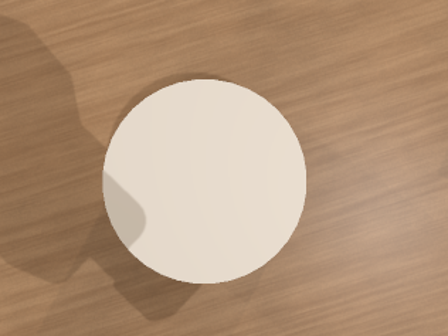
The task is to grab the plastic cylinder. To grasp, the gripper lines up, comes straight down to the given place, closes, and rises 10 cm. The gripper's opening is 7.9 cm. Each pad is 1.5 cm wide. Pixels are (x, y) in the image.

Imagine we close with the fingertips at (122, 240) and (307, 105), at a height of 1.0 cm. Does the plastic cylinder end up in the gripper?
Yes
